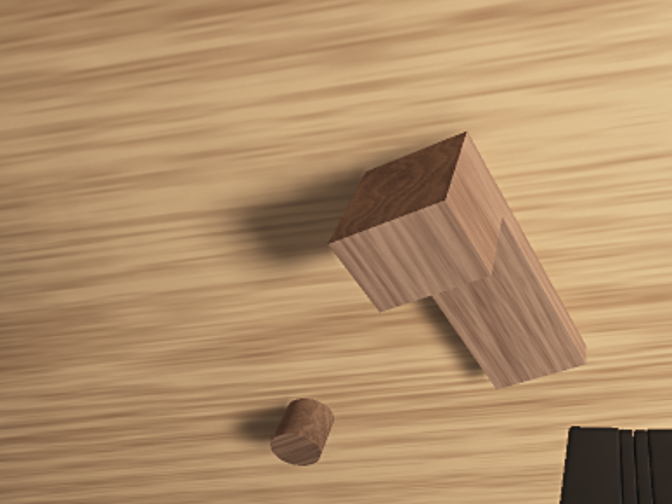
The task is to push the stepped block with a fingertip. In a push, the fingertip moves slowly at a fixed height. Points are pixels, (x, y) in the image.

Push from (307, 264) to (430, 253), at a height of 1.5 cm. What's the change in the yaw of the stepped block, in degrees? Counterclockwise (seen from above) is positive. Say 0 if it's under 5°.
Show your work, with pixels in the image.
In the image, it goes mostly right.
The center of mass is at (457, 256). Projected to the push's height, it's at (459, 249).
The push's line passes through the center of mass.
Pushing right, through the center of mass, slides it with almost no turn.
Answer: 0
